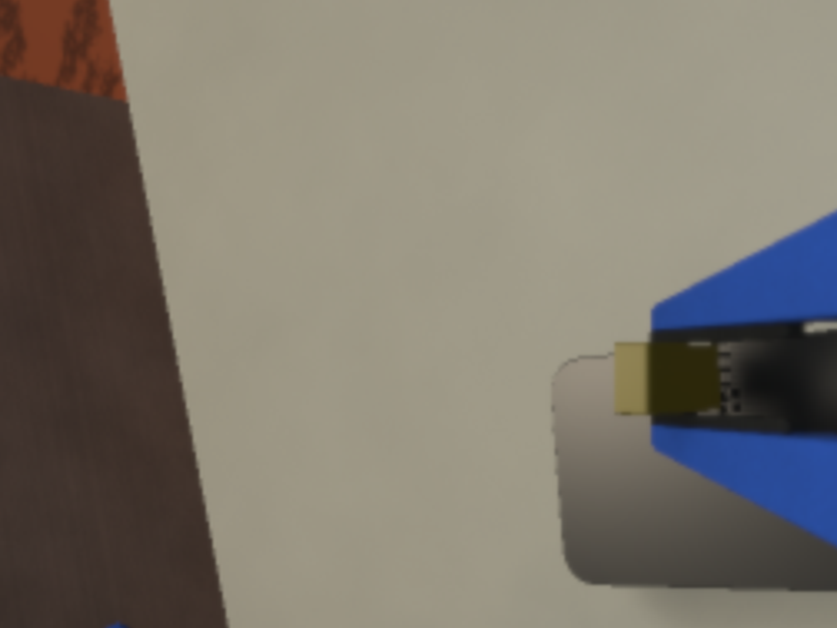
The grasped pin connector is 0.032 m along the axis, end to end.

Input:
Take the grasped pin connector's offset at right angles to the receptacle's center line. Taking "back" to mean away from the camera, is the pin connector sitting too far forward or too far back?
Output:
too far back
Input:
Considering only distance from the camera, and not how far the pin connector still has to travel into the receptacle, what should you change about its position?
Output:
Move it closer to the camera
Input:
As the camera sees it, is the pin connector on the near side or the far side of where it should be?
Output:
the far side
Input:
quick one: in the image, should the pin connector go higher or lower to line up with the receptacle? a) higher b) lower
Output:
b
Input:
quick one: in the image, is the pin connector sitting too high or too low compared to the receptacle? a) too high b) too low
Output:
a
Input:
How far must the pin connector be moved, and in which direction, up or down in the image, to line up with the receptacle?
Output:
6.8 mm down
